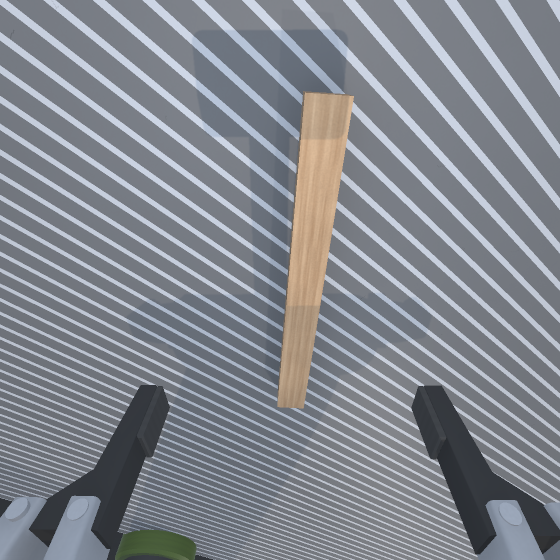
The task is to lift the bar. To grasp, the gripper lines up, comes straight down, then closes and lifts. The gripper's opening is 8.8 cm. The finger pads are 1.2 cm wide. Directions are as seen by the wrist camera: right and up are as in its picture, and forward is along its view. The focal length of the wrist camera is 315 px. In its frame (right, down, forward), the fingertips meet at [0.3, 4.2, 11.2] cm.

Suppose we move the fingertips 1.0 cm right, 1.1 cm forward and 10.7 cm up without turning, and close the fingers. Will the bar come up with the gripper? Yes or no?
Yes
